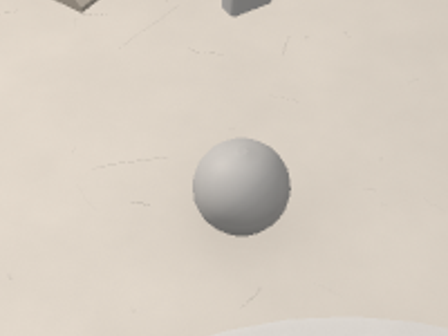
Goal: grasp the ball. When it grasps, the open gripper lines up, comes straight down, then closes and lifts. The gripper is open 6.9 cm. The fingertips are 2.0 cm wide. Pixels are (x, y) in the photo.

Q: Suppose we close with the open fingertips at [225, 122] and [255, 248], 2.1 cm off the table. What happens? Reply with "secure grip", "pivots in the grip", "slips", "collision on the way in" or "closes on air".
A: secure grip
